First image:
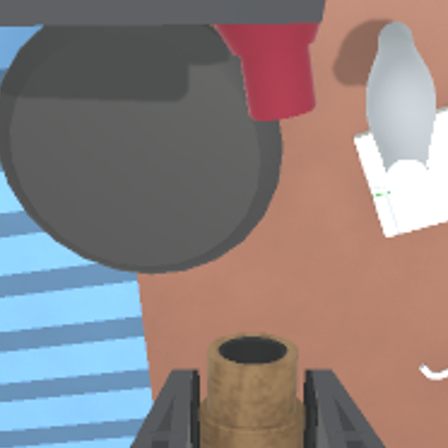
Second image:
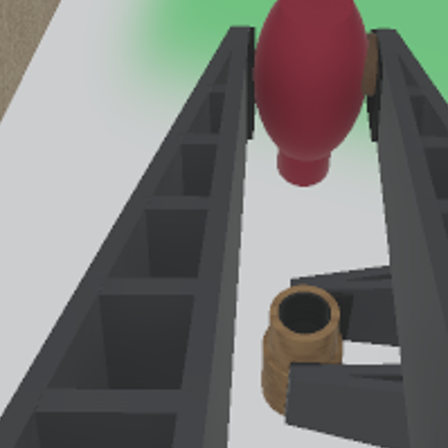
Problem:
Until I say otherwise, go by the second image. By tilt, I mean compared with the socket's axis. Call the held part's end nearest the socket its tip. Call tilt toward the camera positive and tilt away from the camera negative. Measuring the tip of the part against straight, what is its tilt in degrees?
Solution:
-10°

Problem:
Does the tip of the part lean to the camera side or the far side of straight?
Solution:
It leans to the far side, by 10°.

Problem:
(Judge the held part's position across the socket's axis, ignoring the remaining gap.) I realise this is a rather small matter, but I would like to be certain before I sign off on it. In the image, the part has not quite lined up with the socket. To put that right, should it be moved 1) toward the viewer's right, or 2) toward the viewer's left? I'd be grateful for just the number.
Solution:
1

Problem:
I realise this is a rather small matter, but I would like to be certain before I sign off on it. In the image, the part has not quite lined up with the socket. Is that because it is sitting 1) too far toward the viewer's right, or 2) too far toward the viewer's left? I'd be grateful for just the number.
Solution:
2

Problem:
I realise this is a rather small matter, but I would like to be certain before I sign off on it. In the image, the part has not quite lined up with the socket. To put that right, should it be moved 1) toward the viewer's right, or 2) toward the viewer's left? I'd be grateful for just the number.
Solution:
1

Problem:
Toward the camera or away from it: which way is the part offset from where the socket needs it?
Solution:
Away
